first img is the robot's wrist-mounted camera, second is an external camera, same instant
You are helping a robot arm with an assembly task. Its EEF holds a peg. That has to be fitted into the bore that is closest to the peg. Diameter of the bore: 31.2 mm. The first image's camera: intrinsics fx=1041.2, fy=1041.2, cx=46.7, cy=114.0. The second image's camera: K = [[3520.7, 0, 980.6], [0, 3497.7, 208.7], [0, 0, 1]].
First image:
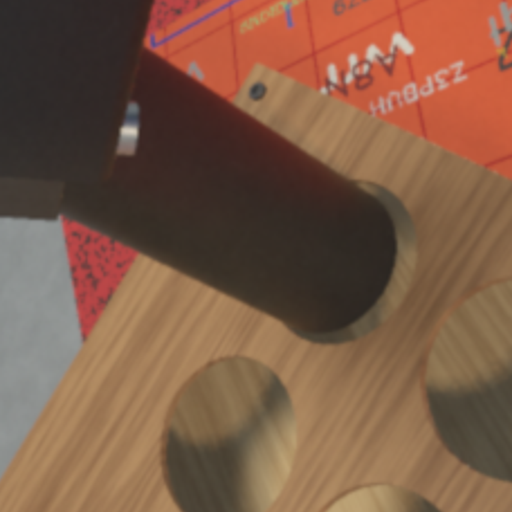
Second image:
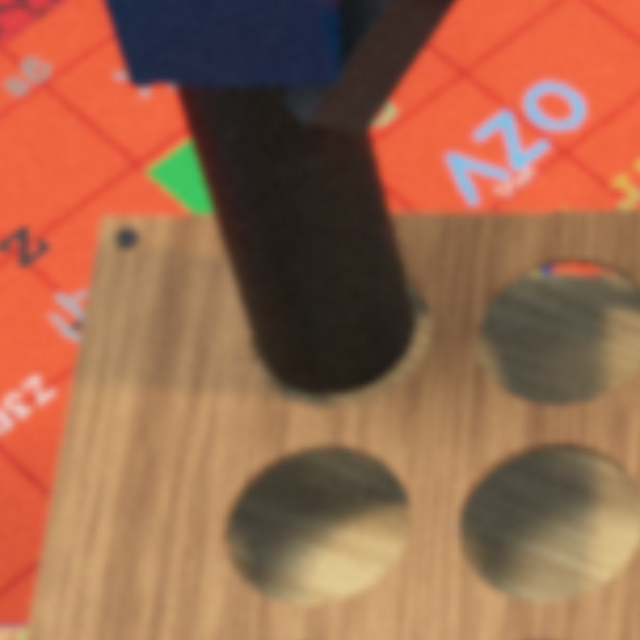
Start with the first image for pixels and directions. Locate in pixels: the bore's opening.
(337,259)

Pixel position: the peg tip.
(333,261)

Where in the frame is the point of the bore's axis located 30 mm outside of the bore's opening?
(234,201)

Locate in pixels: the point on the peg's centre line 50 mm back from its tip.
(149,157)

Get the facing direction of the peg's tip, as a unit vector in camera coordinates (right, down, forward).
[0.72, 0.40, 0.57]

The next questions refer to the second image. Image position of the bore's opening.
(341,333)

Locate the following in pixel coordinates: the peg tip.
(337,335)

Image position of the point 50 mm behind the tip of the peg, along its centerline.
(289,161)

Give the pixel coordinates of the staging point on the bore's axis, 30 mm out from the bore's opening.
(313,231)

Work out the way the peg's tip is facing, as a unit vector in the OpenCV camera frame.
[0.01, 0.60, 0.80]

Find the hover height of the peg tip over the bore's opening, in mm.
0.2 mm

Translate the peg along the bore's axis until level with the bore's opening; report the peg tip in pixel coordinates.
(337,336)

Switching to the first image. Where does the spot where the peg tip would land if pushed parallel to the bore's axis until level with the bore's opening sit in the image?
(333,261)

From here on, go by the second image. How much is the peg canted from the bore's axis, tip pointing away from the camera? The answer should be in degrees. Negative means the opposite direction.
0
